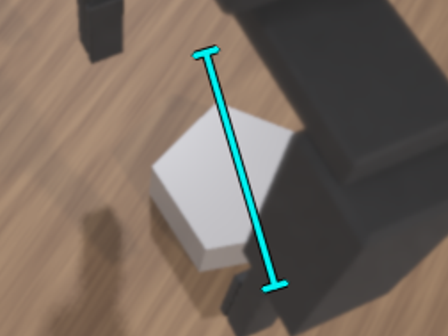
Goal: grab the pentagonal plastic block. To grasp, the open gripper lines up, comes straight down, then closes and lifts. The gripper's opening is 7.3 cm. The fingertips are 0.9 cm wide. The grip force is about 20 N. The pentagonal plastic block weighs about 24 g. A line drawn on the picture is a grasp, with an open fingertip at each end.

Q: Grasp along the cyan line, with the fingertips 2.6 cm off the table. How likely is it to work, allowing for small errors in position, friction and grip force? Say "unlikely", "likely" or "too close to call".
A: unlikely
